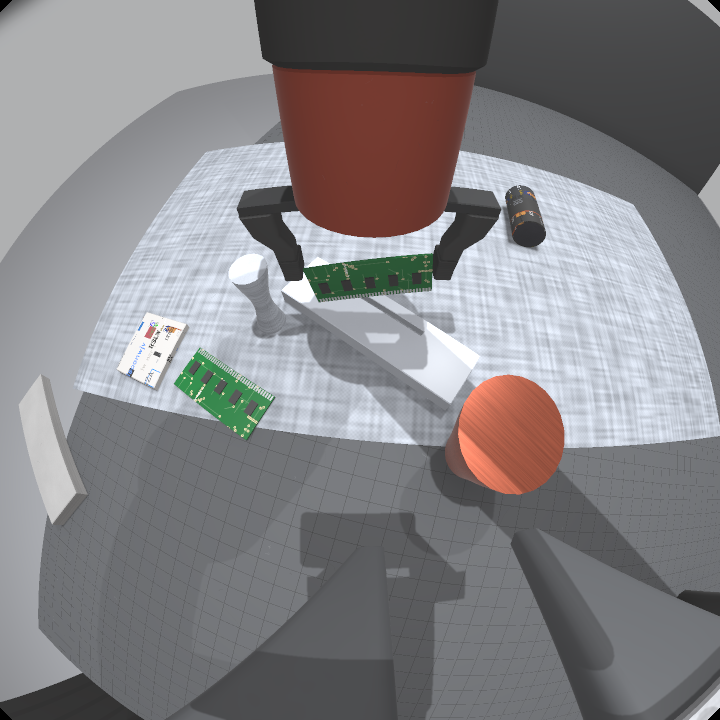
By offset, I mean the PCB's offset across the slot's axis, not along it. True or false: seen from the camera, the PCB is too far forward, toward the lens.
True
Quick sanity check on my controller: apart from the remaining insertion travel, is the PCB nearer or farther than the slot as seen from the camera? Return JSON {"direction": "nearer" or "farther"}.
{"direction": "nearer"}
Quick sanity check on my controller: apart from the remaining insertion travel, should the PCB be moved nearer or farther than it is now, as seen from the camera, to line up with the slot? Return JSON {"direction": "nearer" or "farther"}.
{"direction": "farther"}
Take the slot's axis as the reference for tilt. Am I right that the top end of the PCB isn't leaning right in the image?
Yes
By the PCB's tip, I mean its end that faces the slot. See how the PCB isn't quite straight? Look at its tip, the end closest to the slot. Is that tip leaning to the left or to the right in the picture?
Right
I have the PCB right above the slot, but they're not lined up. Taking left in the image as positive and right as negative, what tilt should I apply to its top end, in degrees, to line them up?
-9°
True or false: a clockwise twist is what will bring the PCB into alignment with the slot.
True
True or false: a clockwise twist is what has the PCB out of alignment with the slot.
False
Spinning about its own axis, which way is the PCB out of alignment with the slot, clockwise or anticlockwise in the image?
It's out anticlockwise.
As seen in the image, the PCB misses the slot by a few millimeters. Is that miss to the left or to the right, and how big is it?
To the left, 1.2 mm
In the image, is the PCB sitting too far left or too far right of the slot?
Left
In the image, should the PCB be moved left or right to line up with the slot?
Right
